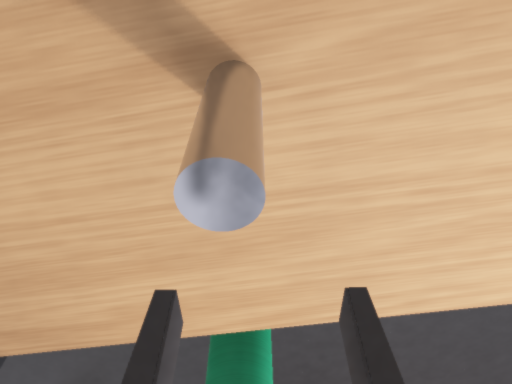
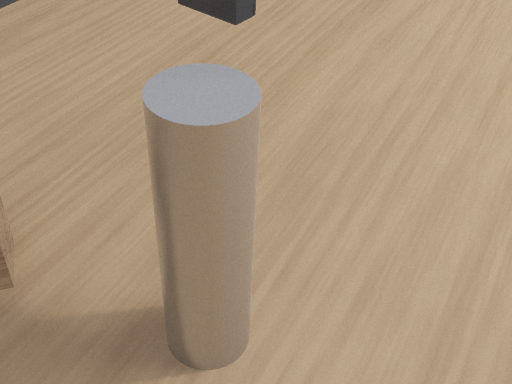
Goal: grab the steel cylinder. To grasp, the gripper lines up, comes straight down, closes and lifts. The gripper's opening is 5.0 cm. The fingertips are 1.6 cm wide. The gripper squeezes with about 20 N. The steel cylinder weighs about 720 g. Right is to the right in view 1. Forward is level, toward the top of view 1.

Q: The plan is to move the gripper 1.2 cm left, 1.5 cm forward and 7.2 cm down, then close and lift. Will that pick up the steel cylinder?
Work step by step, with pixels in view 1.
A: Open fingertips: (175, 150) and (287, 148)
Their height above the table: 7.2 cm
Way in: clear.
The fingers overlap it by 3.9 cm from their tips.
Width at the pads: 3.2 cm
Once gripped, the pads press on it head-on.
Weight: about 720 g
Center of mass: (228, 128), 0.2 cm horizontally from the middle of where it's gripped
The pads can hold that.
Answer: Yes

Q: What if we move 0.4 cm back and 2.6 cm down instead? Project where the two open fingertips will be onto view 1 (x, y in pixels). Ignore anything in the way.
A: (192, 256) and (327, 254)

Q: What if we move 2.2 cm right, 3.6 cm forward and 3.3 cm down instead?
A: (252, 152) and (405, 149)

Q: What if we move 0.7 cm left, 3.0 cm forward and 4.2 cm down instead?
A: (169, 153) and (310, 151)

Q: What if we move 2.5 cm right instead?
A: (259, 306) and (421, 304)

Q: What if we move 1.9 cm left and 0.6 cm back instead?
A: (124, 318) and (280, 316)

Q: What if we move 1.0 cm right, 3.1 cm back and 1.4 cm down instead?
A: (220, 327) and (349, 326)

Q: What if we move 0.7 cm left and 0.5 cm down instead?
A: (160, 292) and (315, 291)
